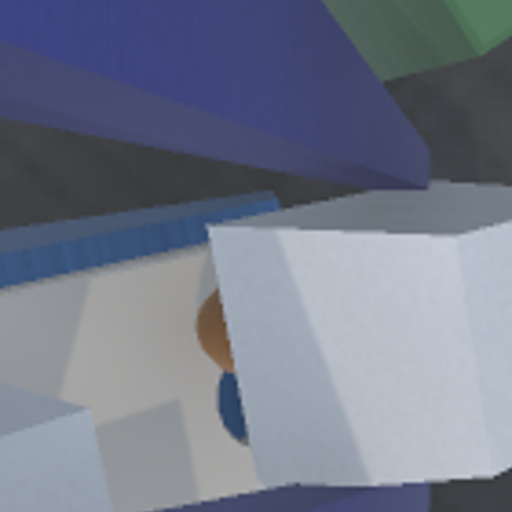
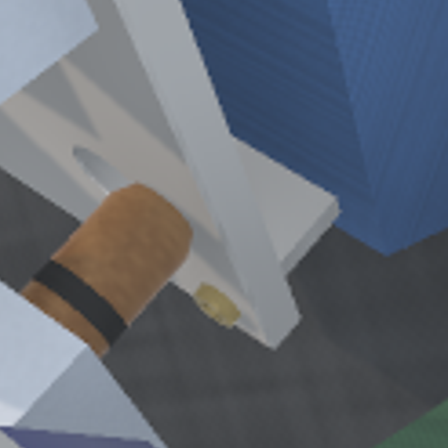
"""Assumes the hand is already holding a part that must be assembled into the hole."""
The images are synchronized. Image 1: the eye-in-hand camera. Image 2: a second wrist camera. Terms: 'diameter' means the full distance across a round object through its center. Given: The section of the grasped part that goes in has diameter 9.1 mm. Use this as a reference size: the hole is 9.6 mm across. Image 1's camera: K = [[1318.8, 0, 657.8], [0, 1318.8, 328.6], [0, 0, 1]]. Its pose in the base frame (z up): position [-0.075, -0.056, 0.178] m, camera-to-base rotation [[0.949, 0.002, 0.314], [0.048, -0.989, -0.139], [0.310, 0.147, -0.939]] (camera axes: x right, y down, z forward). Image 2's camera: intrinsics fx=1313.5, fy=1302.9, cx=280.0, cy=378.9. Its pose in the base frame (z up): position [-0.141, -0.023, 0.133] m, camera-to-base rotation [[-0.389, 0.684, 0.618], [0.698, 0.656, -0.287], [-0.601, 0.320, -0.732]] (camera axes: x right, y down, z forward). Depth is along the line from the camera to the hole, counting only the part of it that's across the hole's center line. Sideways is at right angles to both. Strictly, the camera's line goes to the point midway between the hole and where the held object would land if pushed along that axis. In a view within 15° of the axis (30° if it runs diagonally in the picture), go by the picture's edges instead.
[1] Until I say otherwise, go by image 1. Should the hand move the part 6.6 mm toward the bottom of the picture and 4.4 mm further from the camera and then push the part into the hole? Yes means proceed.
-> Yes. It's already straight, so go ahead.
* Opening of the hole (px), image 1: [260, 395]
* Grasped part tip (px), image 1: [226, 326]
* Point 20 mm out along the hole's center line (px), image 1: [410, 401]
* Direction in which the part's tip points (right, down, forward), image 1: [-0.84, 0.00, 0.54]
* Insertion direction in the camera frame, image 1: [-0.84, 0.00, 0.55]
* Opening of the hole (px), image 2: [114, 185]
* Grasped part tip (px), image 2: [163, 210]
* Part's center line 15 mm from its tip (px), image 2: [53, 333]
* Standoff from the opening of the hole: 0.2 mm
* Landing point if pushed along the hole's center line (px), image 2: [164, 208]
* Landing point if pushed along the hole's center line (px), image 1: [225, 326]
